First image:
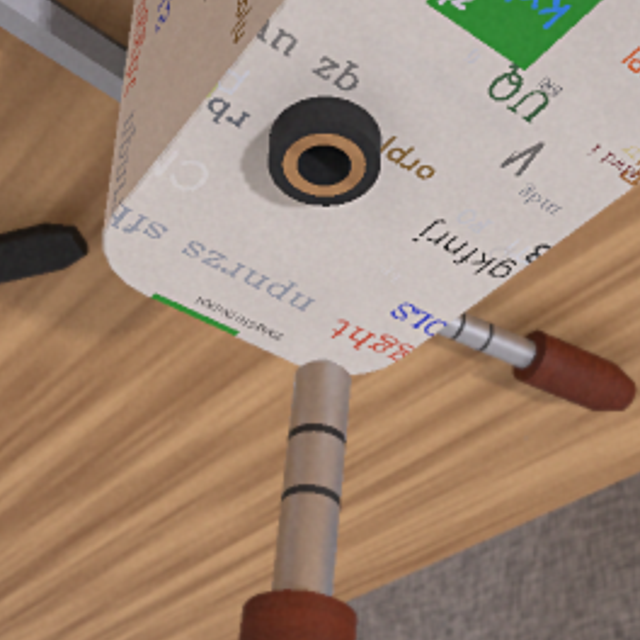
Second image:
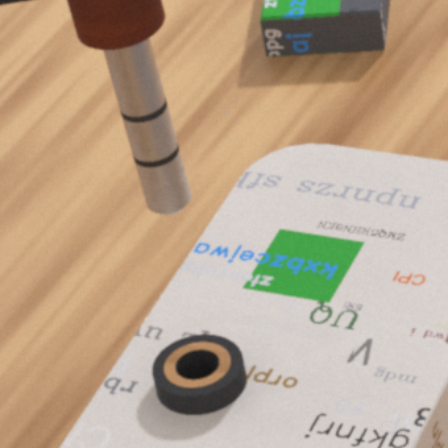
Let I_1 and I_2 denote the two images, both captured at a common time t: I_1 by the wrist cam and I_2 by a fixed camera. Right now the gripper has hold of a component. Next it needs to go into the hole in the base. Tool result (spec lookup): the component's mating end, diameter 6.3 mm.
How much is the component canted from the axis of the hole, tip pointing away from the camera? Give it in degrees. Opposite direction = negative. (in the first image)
1

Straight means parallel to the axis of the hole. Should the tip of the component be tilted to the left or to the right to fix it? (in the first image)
The tip should be tilted to the left.

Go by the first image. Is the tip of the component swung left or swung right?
It's swung right.

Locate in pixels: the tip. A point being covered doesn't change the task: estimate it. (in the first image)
(323, 371)

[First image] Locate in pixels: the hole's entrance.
(324, 165)

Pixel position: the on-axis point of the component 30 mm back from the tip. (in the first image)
(299, 615)

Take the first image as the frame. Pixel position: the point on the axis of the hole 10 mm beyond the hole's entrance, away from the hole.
(320, 230)

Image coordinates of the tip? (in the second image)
(170, 205)

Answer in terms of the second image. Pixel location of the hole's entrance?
(197, 364)

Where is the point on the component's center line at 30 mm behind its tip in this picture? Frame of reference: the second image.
(120, 24)

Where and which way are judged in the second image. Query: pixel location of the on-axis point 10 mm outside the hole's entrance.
(186, 313)

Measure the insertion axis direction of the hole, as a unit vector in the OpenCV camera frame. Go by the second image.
[0.12, 0.73, 0.67]

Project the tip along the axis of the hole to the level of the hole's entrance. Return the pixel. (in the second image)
(204, 363)

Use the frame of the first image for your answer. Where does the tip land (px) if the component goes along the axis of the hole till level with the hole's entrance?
(332, 166)

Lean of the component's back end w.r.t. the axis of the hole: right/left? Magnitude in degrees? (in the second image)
Left, 3 degrees

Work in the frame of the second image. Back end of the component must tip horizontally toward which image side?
Right
